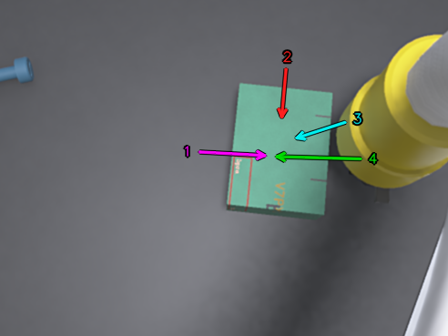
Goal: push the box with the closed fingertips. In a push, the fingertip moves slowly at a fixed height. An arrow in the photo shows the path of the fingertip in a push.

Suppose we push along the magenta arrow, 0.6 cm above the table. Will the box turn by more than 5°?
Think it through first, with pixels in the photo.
The push goes from (199, 151) to (264, 155).
In the photo, it goes mostly right.
The center of mass is at (278, 152). Projected to the push's height, it's at (276, 156).
The push's line passes through the center of mass.
Pushing right, through the center of mass, slides it with almost no turn.
Answer: No.
